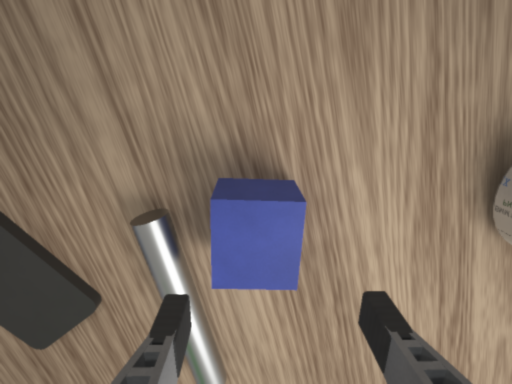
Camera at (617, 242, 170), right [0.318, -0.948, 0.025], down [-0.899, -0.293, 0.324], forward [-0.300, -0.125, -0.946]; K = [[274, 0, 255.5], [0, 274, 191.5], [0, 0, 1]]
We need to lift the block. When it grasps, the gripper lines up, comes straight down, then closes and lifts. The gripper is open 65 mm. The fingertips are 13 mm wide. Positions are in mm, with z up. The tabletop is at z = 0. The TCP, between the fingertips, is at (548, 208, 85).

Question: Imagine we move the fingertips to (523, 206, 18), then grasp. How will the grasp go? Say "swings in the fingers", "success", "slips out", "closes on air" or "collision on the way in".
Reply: success

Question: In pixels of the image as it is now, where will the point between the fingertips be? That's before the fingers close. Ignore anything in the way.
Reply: (256, 264)

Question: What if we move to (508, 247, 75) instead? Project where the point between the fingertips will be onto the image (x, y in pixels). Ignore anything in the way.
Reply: (160, 340)

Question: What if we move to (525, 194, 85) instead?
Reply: (289, 360)

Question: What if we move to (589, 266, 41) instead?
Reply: (179, 141)

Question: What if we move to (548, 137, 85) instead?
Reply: (434, 349)

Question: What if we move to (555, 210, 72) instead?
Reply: (275, 272)

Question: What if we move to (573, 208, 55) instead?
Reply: (288, 220)
